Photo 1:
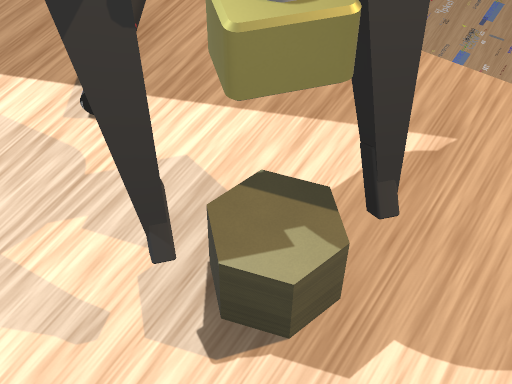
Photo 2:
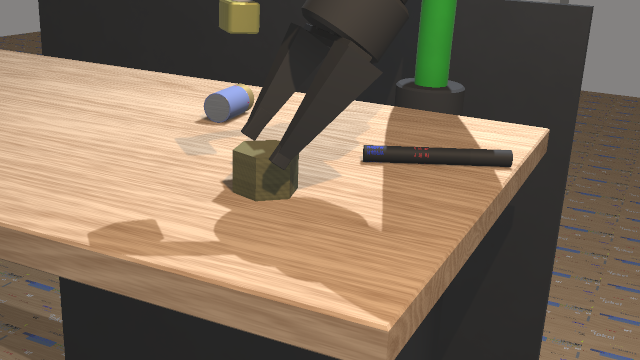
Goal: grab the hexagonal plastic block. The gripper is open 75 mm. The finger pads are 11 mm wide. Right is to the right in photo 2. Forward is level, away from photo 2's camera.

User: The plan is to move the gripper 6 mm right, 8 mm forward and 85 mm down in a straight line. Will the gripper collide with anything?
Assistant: Yes.
